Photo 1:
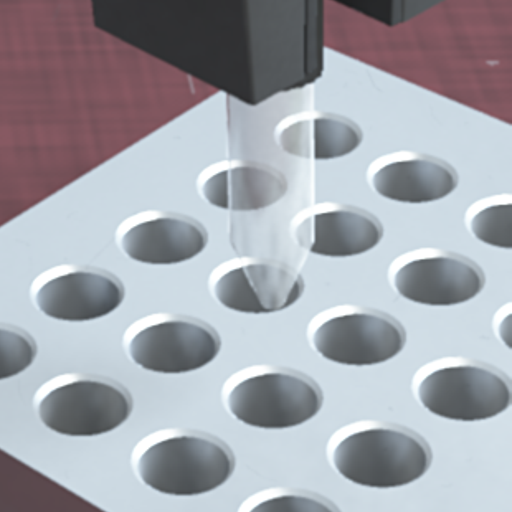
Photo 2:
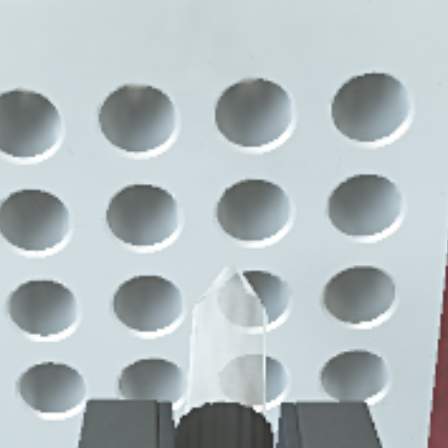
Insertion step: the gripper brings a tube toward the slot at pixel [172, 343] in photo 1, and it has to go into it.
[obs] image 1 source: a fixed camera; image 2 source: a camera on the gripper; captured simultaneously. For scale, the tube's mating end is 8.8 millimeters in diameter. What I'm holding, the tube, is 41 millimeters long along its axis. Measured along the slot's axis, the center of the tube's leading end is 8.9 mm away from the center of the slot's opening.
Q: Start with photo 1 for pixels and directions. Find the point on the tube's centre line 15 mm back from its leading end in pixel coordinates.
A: (270, 178)
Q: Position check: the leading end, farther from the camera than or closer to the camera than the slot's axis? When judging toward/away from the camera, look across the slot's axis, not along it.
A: closer
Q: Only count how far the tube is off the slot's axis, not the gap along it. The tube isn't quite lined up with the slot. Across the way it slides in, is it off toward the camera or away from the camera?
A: toward
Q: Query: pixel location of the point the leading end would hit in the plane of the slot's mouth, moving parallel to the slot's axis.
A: (272, 370)
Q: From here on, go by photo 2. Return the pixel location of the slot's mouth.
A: (253, 302)
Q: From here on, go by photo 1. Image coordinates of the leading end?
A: (272, 304)
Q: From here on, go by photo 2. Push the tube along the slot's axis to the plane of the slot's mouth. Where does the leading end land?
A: (227, 233)
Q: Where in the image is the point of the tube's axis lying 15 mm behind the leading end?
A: (228, 357)
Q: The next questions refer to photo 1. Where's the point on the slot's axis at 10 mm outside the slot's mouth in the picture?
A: (170, 269)
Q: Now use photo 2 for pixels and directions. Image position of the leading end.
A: (231, 272)
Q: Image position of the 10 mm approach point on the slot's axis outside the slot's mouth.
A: (259, 348)
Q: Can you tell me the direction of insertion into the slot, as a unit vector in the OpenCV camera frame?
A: [0.01, -0.58, 0.81]
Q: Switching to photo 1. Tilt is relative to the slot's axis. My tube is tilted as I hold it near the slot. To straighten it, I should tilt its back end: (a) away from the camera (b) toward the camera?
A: b
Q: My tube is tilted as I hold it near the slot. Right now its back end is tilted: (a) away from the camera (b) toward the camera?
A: a
